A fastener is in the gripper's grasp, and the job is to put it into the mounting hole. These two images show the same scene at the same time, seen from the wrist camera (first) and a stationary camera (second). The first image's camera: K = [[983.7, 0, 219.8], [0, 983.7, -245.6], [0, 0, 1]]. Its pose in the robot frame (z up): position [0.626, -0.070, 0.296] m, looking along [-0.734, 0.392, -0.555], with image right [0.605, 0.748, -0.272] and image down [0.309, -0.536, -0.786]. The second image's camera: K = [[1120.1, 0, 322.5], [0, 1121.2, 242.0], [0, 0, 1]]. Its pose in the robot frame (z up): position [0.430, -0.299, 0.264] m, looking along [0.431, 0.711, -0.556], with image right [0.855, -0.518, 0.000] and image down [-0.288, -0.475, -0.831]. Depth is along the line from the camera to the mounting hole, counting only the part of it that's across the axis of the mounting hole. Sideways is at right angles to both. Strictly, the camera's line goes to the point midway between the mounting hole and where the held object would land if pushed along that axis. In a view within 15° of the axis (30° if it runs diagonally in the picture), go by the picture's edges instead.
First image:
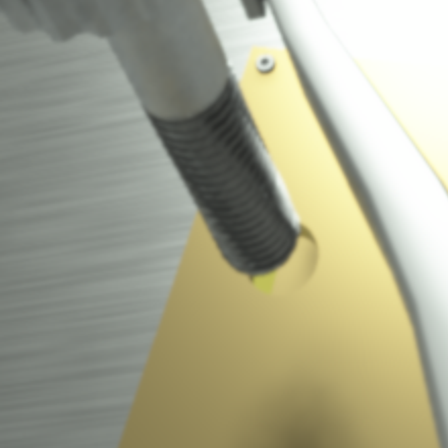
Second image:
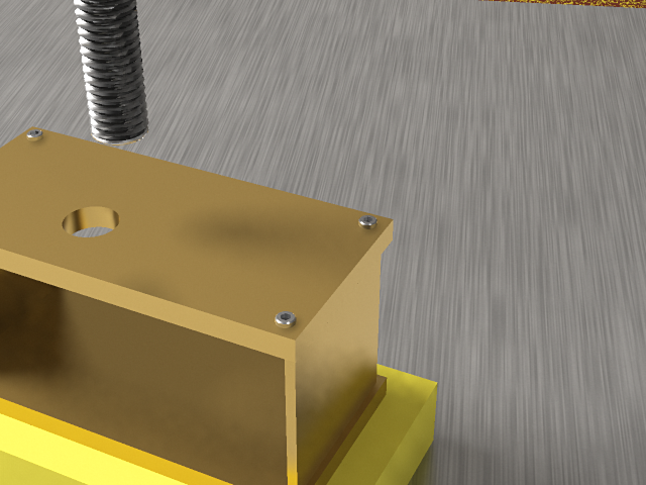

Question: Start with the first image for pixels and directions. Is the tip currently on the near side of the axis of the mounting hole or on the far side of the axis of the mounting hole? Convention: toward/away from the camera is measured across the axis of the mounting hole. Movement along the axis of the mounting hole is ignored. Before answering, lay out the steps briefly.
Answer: The first image: tip at [260, 236], mounting hole at [281, 256]
The second image: tip at [120, 132], mounting hole at [91, 221]
Let g be the gap along the axis, d the offset away from the first image's camera, and s the offset to the right in the first image
s ≈ -2.1 mm
In the first image it looks 4.7 mm out along the axis: 0.5 g + 0.87 d + 0.01 s = 4.7
In the second image it looks 22.9 mm out along the axis: 0.85 g - 0.01 d + 0.53 s = 22.9
Solving: g = 28.1 mm, d = -10.7 mm
So: Near side
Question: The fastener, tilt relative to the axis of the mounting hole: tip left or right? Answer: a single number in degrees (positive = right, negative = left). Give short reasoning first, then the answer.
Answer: Tip at [260, 236]
50 mm back along its center line: [182, 75]
If it were straight, that would be at [182, 75]
The difference has a component of 0.0 px left
At about 6.35 px/mm, that's 0.0 / 6.35 = 0.0 mm
Its back end leans asin(0.0 / 50) = 0° that way
So: 0
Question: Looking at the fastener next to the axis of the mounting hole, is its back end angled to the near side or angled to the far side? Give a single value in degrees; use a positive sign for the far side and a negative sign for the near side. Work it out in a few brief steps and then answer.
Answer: If it were straight, the fastener would be seen about 31° from end-on
It's seen about 31° from end-on
Its back end leans 31 - 31 = 0°
So: 0
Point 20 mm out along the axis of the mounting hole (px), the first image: [257, 206]
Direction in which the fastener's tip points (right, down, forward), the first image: [0.27, 0.79, 0.56]
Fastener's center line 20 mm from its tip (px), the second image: [112, 64]
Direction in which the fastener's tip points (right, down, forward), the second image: [0.00, 0.83, 0.56]
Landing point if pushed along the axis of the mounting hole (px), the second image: [130, 220]
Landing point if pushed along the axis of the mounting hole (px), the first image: [294, 307]
